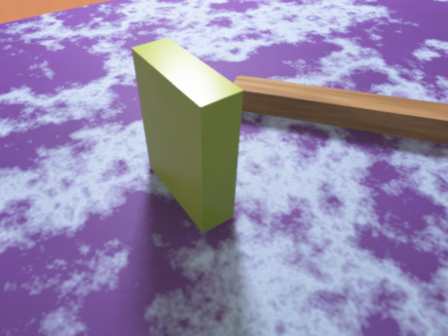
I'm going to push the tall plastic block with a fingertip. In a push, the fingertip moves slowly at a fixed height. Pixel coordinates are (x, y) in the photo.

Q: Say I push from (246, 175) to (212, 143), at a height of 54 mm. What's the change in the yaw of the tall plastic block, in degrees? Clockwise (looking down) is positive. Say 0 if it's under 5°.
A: 0
